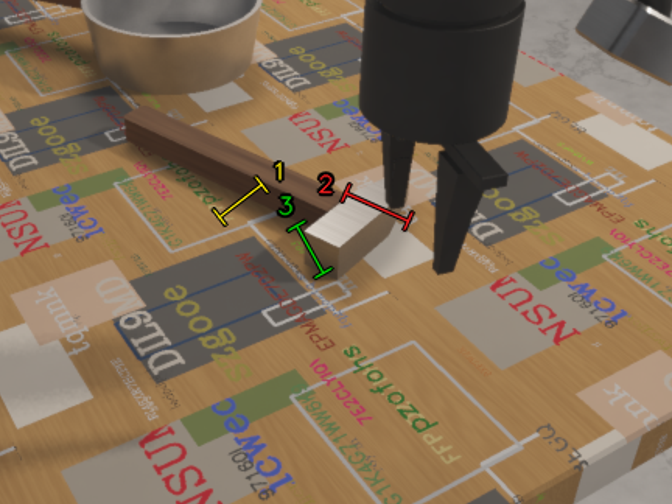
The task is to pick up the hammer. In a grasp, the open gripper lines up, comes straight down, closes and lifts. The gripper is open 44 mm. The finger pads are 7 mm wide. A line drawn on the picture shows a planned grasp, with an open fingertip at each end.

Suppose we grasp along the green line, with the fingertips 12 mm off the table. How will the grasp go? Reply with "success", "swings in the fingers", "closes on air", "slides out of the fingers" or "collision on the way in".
slides out of the fingers
